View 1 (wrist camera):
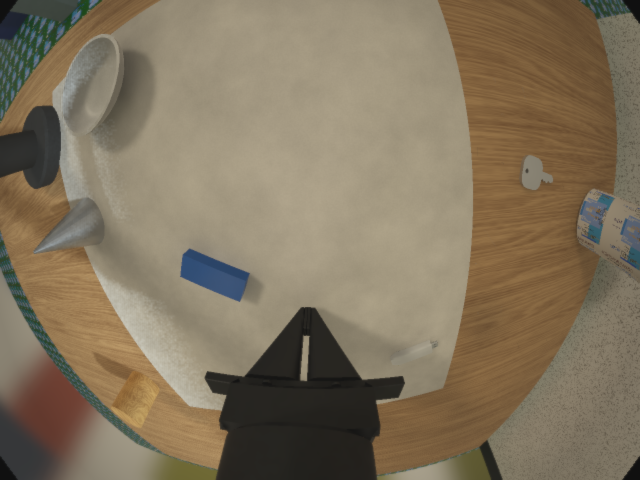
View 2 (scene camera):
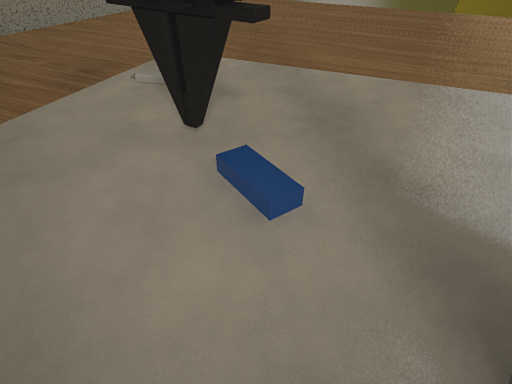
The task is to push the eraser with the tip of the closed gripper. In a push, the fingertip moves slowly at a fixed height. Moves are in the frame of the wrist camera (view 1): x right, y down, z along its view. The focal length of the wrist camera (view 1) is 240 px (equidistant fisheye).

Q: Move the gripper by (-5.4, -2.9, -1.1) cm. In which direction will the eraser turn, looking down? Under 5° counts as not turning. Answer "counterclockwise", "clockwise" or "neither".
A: counterclockwise
